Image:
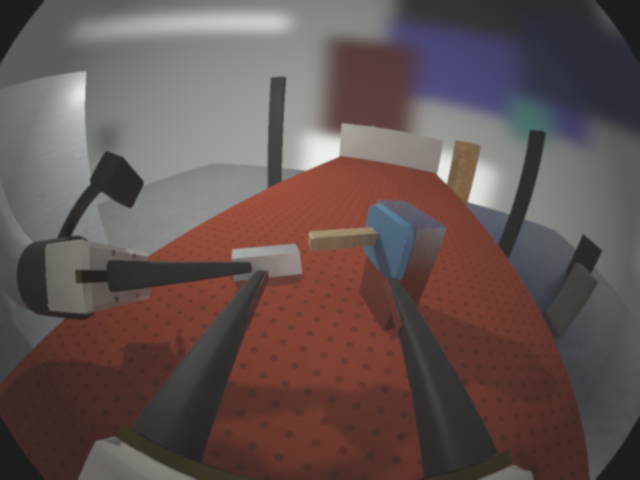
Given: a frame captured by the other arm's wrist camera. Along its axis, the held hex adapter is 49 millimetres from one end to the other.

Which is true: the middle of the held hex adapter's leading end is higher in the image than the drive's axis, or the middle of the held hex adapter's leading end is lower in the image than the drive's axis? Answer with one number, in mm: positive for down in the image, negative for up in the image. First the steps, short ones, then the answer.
Leading end at [297, 263], drive at [309, 241]
Gap along the axis ≈ 13.1 mm
Pushed straight on, it lands at [314, 261]
Its miss has a component of 20.8 px down in the image
Scale that way ≈ 1.24 px/mm
Offset = 20.8 / 1.24 = 16.8 mm
Final answer: 16.8
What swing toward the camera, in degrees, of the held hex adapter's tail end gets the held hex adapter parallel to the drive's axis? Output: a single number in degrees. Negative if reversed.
0
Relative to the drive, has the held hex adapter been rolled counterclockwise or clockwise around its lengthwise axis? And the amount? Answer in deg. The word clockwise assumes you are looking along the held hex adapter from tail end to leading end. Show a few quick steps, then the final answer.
Across its leading end, its midline runs from [295, 245] to [300, 281]
Matched to the drive, that would run from [298, 247] to [297, 278]
So it's rolled about 36° counterclockwise
Final answer: counterclockwise, 36 degrees
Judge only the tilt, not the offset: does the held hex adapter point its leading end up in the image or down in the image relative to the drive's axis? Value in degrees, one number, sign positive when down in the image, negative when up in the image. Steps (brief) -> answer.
Leading end at [297, 263]
30 mm back along its center line: [259, 267]
If it were straight, that would be at [259, 267]
The difference has a component of 0.3 px down in the image
At about 1.33 px/mm, that's 0.3 / 1.33 = 0.2 mm
Its tail end leans asin(0.2 / 30) = 0° that way
Final answer: 0
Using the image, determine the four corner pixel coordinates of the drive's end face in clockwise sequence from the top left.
[308, 232], [311, 238], [310, 250], [307, 243]
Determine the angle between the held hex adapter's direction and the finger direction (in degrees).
1 degree
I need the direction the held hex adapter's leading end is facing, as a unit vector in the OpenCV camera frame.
[0.96, -0.08, 0.28]
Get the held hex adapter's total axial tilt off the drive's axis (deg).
1 degree
